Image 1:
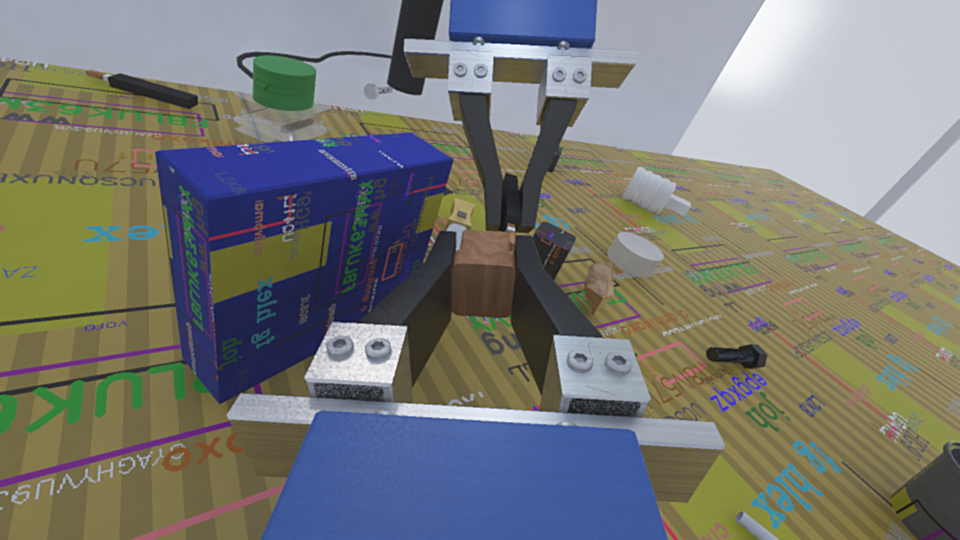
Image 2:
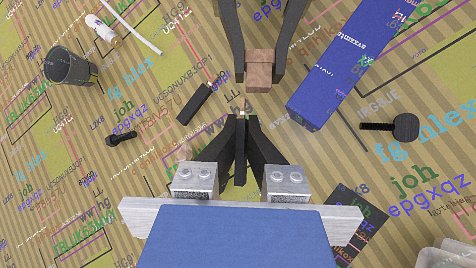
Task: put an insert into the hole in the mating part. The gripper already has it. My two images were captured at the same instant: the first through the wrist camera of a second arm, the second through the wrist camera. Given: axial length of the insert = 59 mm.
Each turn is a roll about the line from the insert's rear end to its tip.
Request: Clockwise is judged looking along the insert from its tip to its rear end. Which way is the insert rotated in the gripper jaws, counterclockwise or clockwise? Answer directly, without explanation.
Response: clockwise

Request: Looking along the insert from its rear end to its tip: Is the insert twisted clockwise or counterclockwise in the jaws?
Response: counterclockwise
